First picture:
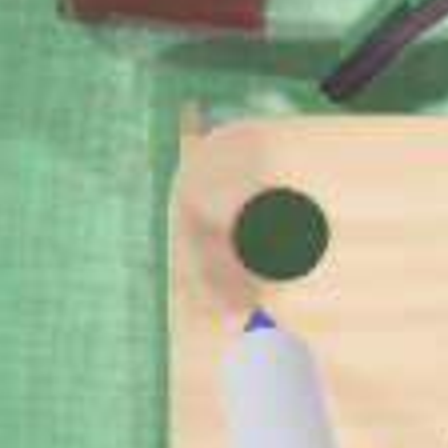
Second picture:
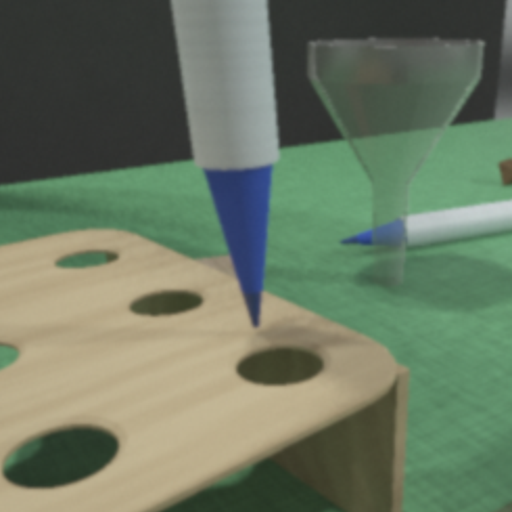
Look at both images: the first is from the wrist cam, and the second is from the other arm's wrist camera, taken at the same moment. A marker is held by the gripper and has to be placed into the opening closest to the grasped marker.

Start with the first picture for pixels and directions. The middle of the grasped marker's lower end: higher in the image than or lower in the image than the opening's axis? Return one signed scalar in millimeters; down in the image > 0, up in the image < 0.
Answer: 11.9

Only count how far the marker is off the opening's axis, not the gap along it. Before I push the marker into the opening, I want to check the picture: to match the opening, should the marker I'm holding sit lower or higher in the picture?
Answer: higher

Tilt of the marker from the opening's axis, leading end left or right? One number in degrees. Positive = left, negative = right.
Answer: 1

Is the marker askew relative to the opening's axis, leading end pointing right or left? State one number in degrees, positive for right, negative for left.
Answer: -1

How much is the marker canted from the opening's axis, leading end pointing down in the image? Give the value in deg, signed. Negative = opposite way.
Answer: -1

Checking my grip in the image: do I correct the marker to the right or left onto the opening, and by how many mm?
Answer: Right, 3.8 mm
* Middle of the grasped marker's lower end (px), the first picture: [257, 310]
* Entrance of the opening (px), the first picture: [281, 237]
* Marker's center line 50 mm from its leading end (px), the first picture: [277, 427]
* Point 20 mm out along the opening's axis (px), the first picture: [288, 268]
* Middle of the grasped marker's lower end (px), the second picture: [256, 326]
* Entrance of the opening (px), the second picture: [279, 360]
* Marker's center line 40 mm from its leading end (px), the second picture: [229, 91]
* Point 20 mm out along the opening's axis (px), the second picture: [272, 248]
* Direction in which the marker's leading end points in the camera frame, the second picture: [0.04, 0.86, 0.51]
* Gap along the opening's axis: 1.3 mm
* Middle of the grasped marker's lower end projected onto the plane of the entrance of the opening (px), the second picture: [256, 333]
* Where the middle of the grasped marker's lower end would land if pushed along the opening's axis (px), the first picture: [256, 308]
